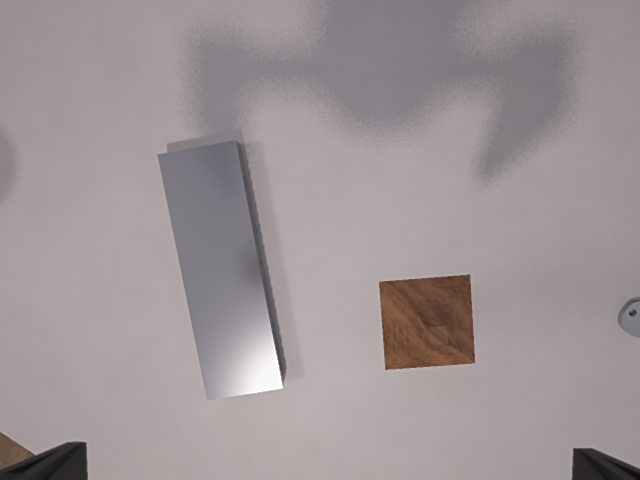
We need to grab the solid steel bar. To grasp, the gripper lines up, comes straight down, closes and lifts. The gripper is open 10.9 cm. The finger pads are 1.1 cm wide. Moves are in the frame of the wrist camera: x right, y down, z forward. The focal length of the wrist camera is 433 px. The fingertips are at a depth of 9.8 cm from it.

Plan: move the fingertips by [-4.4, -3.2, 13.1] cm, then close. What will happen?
It's held firmly, and lifts cleanly.

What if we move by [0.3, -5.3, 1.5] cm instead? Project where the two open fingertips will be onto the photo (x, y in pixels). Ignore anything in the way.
[131, 233] and [549, 235]

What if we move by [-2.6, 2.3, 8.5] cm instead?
[134, 414] and [391, 417]

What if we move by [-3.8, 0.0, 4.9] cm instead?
[53, 390] and [373, 393]

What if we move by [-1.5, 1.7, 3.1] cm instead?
[92, 466] and [458, 471]
